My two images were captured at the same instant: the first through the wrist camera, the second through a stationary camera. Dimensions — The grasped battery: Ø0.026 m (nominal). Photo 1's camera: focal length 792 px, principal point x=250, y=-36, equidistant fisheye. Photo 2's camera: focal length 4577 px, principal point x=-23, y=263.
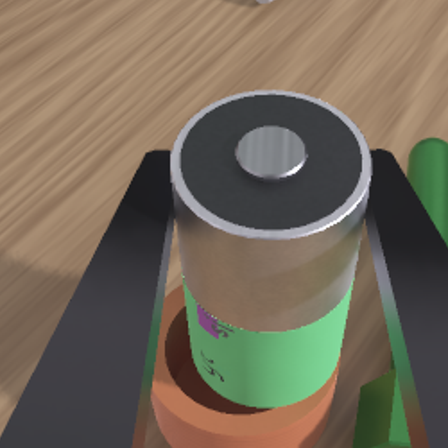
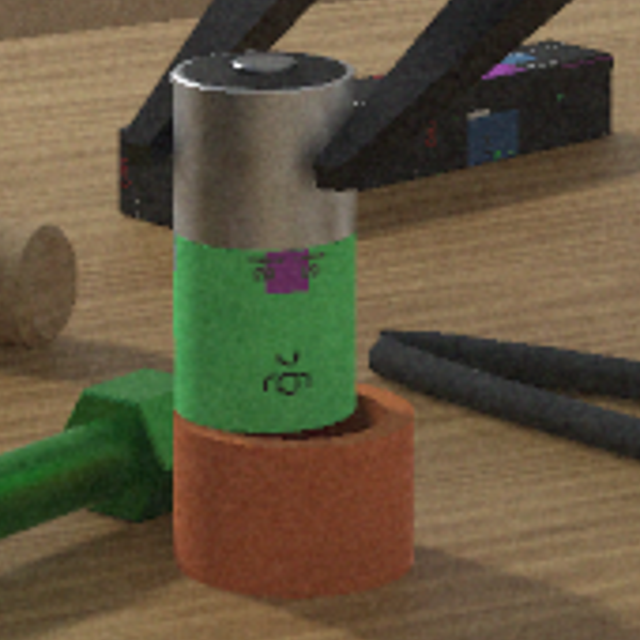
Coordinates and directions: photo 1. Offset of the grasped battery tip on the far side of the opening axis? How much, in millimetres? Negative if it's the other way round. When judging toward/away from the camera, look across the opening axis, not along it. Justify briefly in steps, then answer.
Photo 1: tip at x=265, y=343, opening at x=241, y=346
Photo 2: tip at x=264, y=408, opening at x=293, y=412
Let g be the gap along the axis, d the offset away from photo 1's camera, and s the offset to the right in photo 1
s ≈ 4.3 mm
In photo 1 it looks 0.6 mm out along the axis: 0.47 g + 0.88 d - 0.03 s = 0.6
In photo 2 it looks 0.5 mm out along the axis: 0.96 g - 0.26 d + 0.14 s = 0.5
Solving: g = 0.1 mm, d = 0.8 mm
Answer: 0.8
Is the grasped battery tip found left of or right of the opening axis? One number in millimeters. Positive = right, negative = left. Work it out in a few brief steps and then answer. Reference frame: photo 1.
Tip at x=265, y=343, opening at x=241, y=346
Gap along the axis ≈ 0.1 mm
Pushed straight in, it lands at x=265, y=343
Its miss has a component of 24.7 px right
Scale that way ≈ 5.74 px/mm
Offset = 24.7 / 5.74 = 4.3 mm
Answer: 4.3
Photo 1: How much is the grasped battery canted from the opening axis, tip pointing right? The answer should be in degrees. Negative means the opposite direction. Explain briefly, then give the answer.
Tip at x=265, y=343
50 mm back along its center line: x=271, y=156
If it were straight, that would be at x=271, y=156
The difference has a component of 0.0 px left
At about 7.82 px/mm, that's 0.0 / 7.82 = 0.0 mm
Its back end leans asin(0.0 / 50) = 0° that way
Answer: 0
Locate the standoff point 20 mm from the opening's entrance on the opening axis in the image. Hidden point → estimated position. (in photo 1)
x=239, y=287
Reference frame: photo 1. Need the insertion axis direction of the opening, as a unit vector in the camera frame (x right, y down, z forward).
[0.00, 0.83, 0.56]
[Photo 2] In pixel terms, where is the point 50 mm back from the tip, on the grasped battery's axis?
x=264, y=69
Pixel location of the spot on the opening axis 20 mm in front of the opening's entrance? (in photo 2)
x=293, y=277
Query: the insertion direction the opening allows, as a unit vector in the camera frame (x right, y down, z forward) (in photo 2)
[0.02, 0.97, 0.26]
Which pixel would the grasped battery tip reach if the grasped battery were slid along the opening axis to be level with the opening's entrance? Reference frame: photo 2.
x=264, y=409
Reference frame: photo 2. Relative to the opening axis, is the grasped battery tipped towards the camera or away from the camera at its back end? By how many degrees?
0°
